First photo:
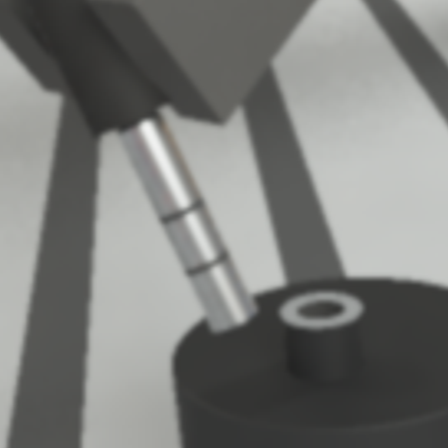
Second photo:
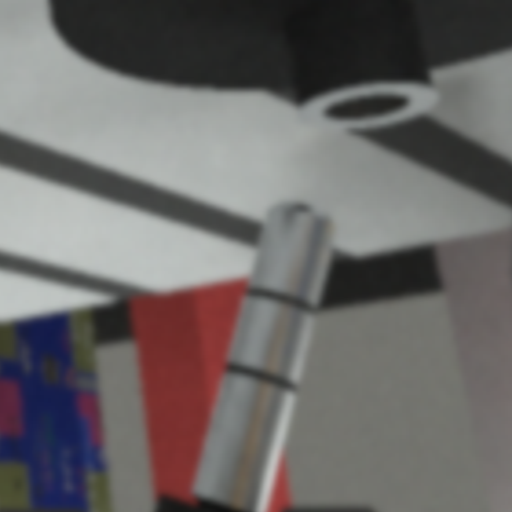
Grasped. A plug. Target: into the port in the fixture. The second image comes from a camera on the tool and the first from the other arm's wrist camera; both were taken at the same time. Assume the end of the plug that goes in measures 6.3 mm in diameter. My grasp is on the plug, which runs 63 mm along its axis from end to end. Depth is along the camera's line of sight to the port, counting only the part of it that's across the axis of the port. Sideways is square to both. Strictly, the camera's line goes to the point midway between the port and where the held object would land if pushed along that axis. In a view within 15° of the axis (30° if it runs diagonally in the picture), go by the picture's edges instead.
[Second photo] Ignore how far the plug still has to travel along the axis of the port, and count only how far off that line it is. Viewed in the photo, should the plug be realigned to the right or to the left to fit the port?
Right
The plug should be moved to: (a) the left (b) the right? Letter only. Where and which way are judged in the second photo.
b
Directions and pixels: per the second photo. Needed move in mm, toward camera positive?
15.7 mm
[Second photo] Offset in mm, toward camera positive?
-15.7 mm
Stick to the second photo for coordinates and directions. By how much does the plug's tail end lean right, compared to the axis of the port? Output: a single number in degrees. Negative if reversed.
-22
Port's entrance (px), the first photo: (321, 310)
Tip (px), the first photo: (237, 325)
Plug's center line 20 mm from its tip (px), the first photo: (170, 188)
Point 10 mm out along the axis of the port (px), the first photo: (316, 243)
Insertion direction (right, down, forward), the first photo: [0.07, 0.91, 0.42]
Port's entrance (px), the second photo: (366, 107)
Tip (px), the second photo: (304, 209)
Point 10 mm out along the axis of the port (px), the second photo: (388, 219)
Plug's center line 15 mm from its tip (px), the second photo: (265, 359)
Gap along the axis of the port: 4.4 mm
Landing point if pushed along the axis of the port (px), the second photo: (296, 166)
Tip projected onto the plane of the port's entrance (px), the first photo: (240, 355)
